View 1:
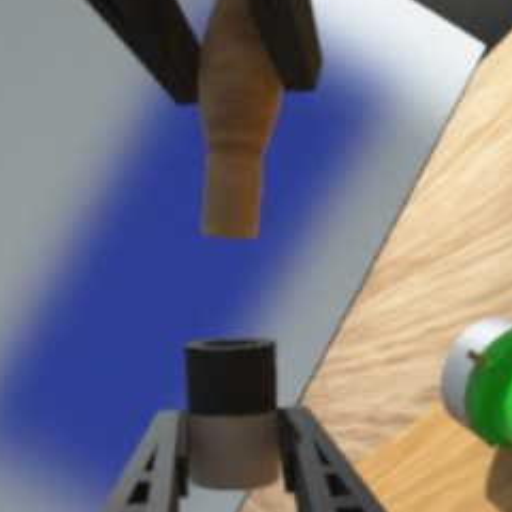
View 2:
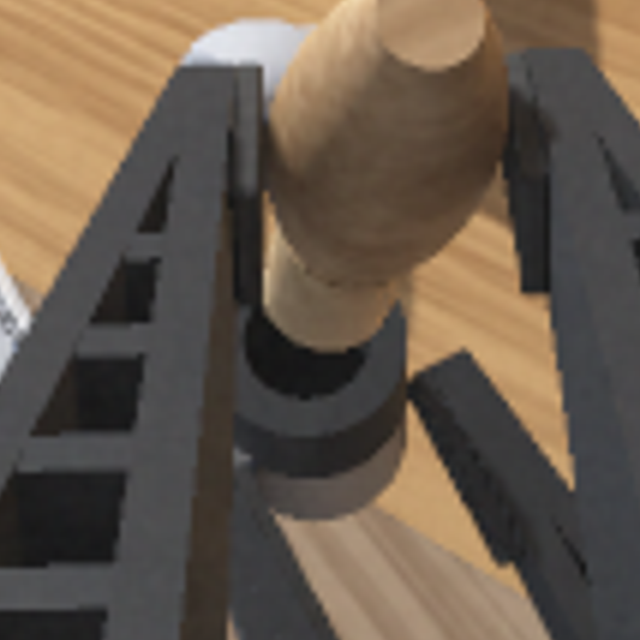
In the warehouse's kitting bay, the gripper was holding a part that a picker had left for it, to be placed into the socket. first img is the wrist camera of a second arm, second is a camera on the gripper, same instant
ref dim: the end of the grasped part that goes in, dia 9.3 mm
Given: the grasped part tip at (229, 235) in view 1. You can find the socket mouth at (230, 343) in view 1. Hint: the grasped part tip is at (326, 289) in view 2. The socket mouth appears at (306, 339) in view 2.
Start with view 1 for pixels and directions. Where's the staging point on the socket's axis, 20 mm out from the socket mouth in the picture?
(225, 225)

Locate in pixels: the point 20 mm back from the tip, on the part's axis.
(238, 115)

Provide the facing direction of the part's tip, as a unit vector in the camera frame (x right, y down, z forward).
[-0.07, 0.96, 0.26]

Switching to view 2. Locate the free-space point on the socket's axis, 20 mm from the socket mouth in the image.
(296, 242)

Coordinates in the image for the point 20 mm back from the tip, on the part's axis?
(366, 185)

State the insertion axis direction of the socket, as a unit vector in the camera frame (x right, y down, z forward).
[0.04, 0.49, 0.87]

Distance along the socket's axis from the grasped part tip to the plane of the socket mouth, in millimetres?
18 mm

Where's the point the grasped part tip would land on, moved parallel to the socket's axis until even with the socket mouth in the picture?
(332, 374)

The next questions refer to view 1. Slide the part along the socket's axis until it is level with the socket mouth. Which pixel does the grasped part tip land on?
(233, 345)

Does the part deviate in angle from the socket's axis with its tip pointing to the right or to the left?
Left

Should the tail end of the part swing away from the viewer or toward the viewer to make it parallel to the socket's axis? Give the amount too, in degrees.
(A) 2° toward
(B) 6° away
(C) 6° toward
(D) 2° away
B

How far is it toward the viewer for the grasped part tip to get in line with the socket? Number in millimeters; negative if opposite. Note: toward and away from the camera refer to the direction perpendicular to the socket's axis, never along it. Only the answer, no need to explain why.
-3

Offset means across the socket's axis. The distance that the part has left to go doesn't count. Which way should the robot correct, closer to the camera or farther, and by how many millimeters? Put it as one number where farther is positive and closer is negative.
+3 mm

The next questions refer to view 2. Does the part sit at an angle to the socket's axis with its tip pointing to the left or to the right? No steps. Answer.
Left
